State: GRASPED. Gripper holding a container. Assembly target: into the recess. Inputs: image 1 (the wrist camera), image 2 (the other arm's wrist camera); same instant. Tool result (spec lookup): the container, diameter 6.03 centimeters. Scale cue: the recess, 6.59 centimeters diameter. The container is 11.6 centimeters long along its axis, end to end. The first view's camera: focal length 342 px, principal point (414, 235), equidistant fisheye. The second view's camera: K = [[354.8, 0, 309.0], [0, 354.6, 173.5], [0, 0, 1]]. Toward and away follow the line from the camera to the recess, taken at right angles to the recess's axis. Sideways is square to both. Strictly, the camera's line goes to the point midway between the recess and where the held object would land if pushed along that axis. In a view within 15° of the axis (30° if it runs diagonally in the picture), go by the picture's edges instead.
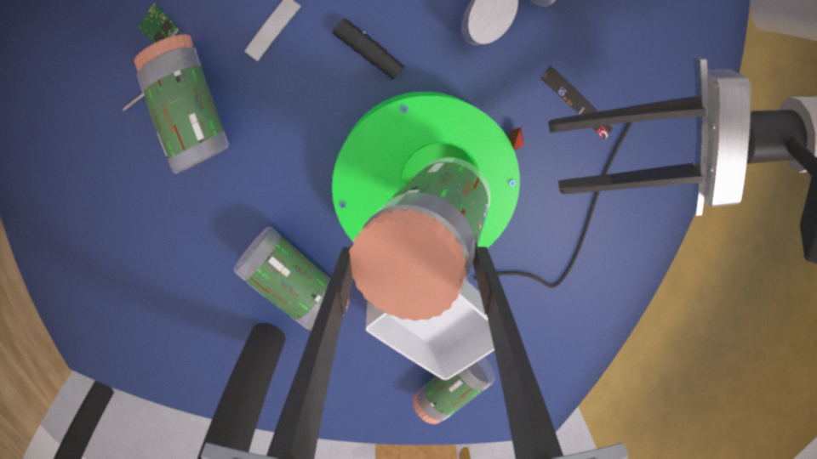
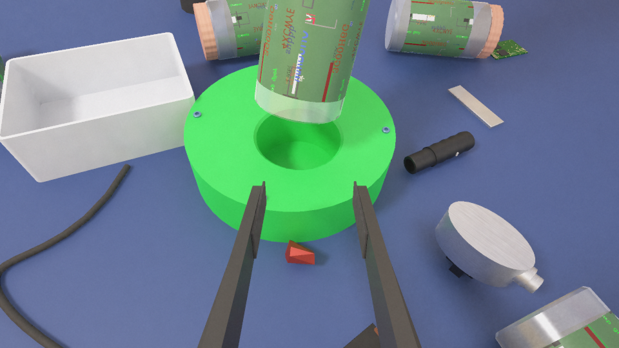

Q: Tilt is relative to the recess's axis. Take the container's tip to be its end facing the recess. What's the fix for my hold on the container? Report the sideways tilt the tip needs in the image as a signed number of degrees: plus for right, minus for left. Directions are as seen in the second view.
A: 9°
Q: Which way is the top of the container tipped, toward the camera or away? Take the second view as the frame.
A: away
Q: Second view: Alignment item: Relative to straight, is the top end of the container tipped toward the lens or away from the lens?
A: The top end is tipped 20° away from the lens.
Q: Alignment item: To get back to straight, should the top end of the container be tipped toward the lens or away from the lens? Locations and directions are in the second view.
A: The top end should be tipped 20° toward the lens.
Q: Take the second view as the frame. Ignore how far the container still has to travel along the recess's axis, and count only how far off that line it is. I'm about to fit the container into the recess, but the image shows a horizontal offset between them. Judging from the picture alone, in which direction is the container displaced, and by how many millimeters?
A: Left, 1.4 mm.
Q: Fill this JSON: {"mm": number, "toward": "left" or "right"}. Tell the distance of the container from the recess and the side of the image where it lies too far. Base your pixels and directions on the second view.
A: {"mm": 1.4, "toward": "left"}
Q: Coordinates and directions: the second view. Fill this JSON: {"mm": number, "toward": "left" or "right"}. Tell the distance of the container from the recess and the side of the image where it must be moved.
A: {"mm": 1.4, "toward": "right"}
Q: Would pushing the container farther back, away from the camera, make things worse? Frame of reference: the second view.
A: No
